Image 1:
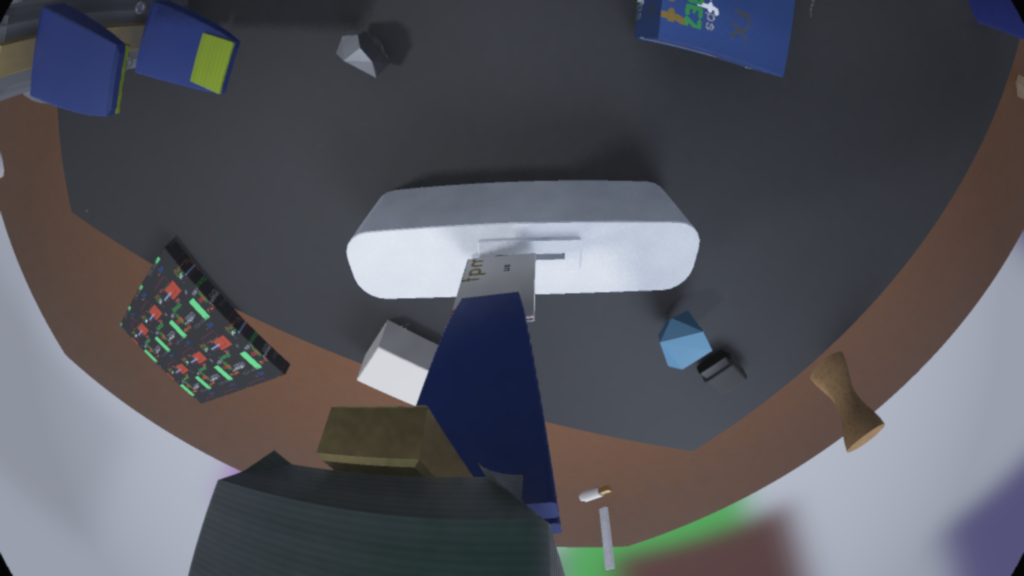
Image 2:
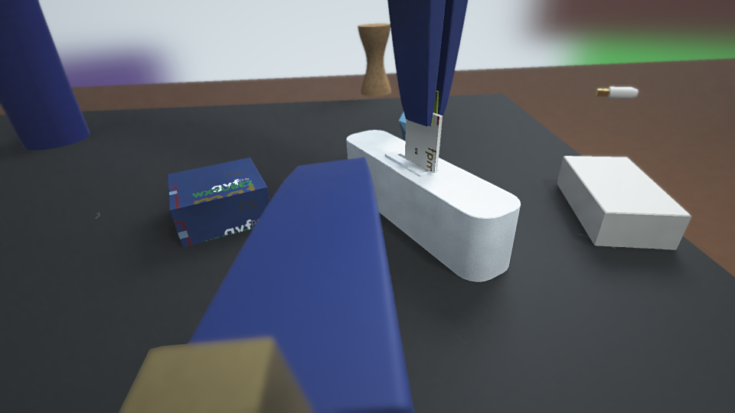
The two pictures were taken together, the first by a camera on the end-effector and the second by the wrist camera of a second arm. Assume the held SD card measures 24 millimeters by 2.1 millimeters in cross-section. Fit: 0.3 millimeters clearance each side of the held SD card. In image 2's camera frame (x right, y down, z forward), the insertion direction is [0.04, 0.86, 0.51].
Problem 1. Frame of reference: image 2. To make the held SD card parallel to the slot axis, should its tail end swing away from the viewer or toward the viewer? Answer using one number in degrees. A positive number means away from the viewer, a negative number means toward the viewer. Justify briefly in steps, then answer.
Leading end at (420, 165)
20 mm back along its center line: (422, 131)
If it were straight, that would be at (421, 130)
The difference has a component of 0.7 px toward the viewer
At about 0.63 px/mm, that's 0.7 / 0.63 = 1.1 mm
Its tail end leans asin(1.1 / 20) = 3° that way, so its leading end points away from the viewer
Answer: 3
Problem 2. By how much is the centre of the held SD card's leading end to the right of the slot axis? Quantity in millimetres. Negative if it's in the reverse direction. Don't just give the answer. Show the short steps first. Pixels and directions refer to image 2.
Leading end at (420, 165), slot at (410, 160)
Gap along the axis ≈ 0.9 mm
Pushed straight in, it lands at (420, 166)
Its miss has a component of 9.7 px to the right
Scale that way ≈ 1.76 px/mm
Offset = 9.7 / 1.76 = 5.5 mm
Answer: 5.5
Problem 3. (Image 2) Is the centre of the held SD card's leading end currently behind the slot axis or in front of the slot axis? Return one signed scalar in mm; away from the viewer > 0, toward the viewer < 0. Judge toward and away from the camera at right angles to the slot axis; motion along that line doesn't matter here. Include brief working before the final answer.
Image 2: leading end at (420, 165), slot at (410, 160)
Image 1: leading end at (501, 258), slot at (530, 257)
Let g be the gap along the axis, d the offset away from image 2's camera, and s the offset to the right in image 2
s ≈ 5.5 mm
In image 2 it looks -2.5 mm out along the axis: 0.92 g + 0.4 d - 0.01 s = -2.5
In image 1 it looks -9.9 mm across the axis (right is positive): 0.77 d - 0.64 s = -9.9
Solving: g = 0.9 mm, d = -8.3 mm
Answer: -8.3
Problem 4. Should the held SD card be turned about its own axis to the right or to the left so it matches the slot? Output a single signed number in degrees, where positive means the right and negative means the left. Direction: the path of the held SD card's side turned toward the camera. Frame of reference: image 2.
-6
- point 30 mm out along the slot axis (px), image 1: (533, 316)
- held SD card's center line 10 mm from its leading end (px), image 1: (498, 275)
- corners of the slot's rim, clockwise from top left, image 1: (494, 255), (565, 253), (564, 259), (495, 261)
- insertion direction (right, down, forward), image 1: [0.01, -0.63, 0.78]
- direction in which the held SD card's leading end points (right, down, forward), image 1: [0.07, -0.62, 0.79]
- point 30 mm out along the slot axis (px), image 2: (411, 109)
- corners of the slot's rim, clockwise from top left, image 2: (396, 154), (400, 153), (425, 167), (421, 168)
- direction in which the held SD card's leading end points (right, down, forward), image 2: [0.02, 0.83, 0.56]
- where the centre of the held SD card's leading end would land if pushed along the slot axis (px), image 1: (501, 256)
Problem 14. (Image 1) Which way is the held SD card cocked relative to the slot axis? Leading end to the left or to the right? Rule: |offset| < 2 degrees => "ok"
right
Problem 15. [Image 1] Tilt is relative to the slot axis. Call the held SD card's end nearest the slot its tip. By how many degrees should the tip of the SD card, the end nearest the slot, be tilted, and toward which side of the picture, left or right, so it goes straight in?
4° to the left
